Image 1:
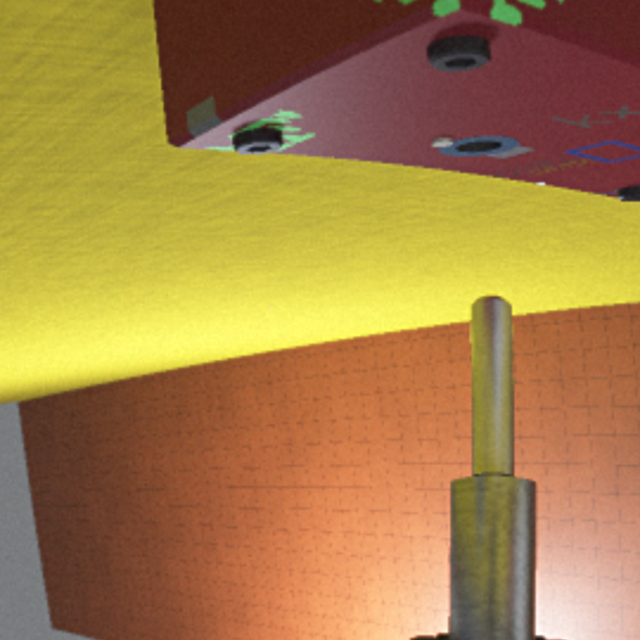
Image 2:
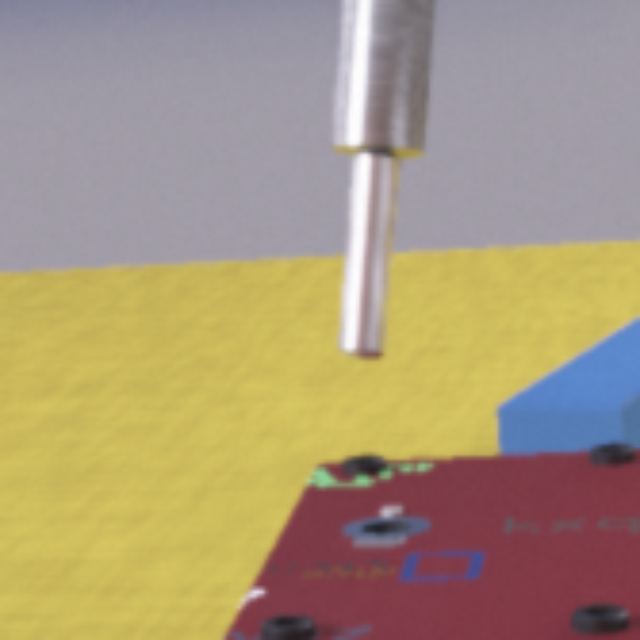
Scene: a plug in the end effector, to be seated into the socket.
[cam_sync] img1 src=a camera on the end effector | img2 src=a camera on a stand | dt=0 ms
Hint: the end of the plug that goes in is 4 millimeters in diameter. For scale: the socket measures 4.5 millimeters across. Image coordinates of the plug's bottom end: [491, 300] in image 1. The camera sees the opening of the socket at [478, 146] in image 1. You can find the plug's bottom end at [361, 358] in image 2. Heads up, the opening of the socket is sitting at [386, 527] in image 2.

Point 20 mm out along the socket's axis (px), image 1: [502, 348]
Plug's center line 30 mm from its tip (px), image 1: [492, 612]
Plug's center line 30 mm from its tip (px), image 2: [388, 14]
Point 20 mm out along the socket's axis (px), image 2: [370, 302]
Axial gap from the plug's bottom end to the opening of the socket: 15.2 mm
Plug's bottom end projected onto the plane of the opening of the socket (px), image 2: [373, 529]
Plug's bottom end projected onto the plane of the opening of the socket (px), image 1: [473, 149]
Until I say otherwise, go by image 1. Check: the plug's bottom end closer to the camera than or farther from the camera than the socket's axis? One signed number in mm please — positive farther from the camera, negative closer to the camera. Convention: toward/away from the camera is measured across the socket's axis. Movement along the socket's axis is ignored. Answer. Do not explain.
1.0
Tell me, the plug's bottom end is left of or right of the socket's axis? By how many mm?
Left, 0.6 mm
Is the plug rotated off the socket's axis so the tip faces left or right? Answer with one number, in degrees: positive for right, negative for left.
4.1
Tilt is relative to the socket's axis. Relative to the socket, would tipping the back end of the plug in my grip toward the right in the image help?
Yes
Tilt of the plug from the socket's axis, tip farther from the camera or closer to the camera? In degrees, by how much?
Farther, 15.6 deg
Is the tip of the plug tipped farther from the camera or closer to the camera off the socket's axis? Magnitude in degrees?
Farther, 15.6 deg
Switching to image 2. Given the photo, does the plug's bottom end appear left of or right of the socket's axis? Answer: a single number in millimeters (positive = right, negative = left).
-1.1
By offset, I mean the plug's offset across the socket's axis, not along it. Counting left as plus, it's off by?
1.1 mm
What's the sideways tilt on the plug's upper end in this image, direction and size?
Right, 8.6°
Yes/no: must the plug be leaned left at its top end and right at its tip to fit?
yes
